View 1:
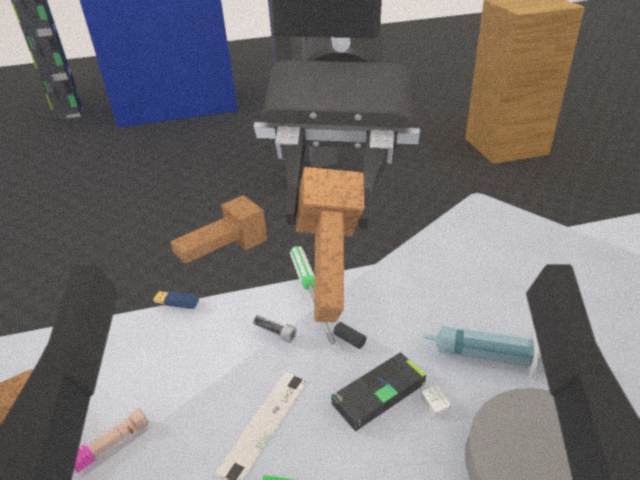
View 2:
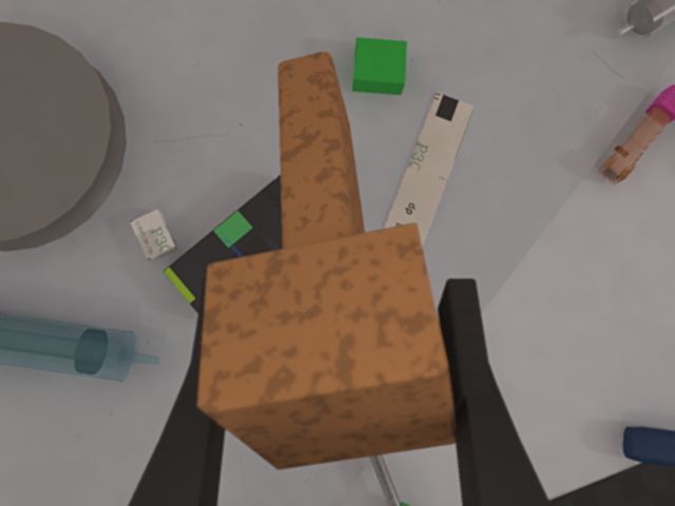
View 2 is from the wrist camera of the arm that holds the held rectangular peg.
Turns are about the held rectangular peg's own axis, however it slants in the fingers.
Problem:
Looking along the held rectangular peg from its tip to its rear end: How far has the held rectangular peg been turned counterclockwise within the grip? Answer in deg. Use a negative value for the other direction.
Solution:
-12
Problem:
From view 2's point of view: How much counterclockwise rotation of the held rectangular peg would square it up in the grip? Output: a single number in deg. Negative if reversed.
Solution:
-12
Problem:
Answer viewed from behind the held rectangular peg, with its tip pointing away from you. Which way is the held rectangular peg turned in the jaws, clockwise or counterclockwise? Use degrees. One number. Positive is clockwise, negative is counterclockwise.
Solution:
-12
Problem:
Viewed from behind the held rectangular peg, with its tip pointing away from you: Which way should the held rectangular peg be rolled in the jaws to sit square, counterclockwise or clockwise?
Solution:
Clockwise
